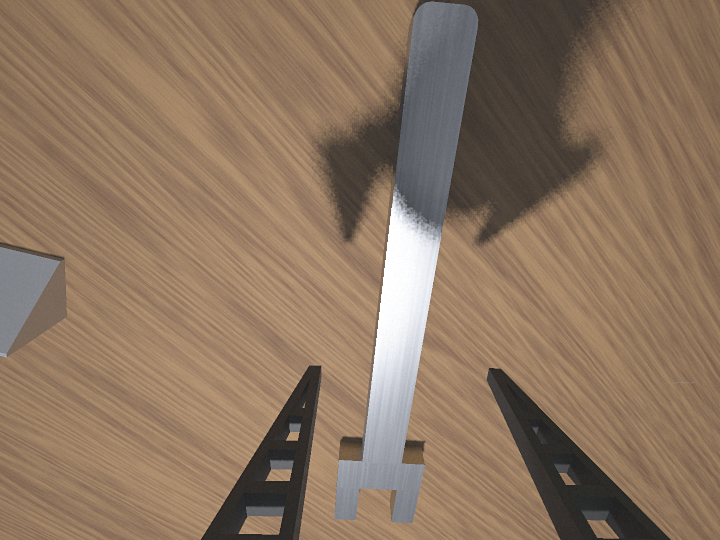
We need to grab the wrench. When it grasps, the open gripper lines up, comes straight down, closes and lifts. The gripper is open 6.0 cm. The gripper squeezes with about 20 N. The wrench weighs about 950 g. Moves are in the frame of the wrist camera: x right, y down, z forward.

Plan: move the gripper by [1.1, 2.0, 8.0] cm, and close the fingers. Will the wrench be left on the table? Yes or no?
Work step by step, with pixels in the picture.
Open fingertips: [354, 366] and [457, 368]
Their height above the table: 0.5 cm
Way in: clear.
The fingers overlap it by 1.0 cm from their tips.
Width at the pads: 2.4 cm
Once gripped, the pads press on it head-on.
Weight: about 950 g
Center of mass: [395, 353], 1.2 cm horizontally from the middle of where it's gripped
The pads can hold that.
Answer: No

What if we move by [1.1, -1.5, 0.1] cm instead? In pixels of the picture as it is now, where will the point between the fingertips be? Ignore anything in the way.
[434, 331]

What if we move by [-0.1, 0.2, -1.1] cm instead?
[405, 389]

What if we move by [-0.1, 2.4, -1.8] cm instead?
[409, 466]

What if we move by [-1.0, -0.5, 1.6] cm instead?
[374, 350]
